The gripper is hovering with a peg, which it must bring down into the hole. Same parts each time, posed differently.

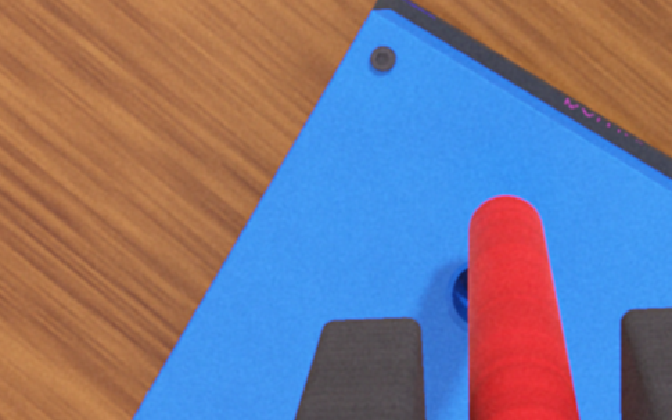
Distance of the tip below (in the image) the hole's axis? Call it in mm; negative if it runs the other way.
-14.2
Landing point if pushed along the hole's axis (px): [507, 211]

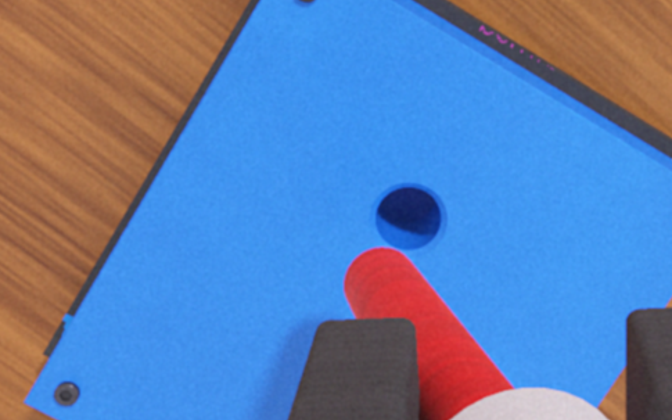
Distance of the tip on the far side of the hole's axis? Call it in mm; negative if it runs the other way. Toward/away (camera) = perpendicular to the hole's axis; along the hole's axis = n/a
+2.1
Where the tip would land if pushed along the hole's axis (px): [383, 232]

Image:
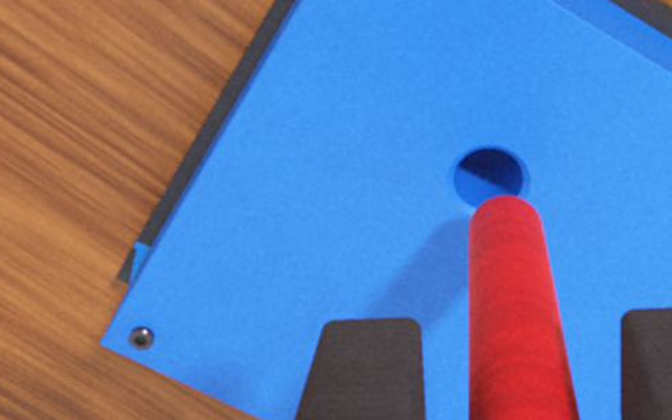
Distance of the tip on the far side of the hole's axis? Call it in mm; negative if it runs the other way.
+0.9
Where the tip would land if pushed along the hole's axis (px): [502, 187]

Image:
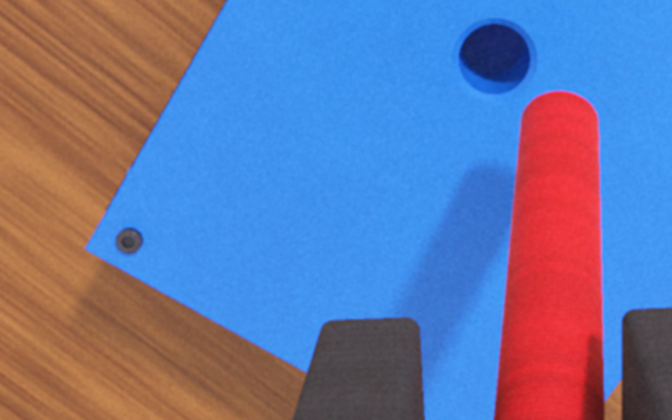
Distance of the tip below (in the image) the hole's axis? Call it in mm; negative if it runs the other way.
+5.8
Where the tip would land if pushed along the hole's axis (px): [550, 97]

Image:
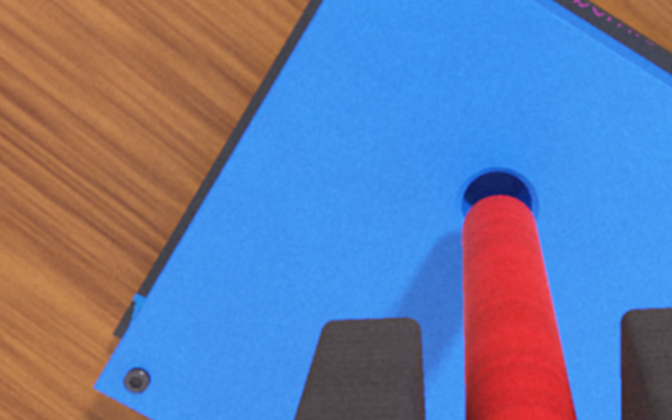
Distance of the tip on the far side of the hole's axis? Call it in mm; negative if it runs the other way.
0.0
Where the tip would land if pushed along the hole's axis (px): [497, 207]
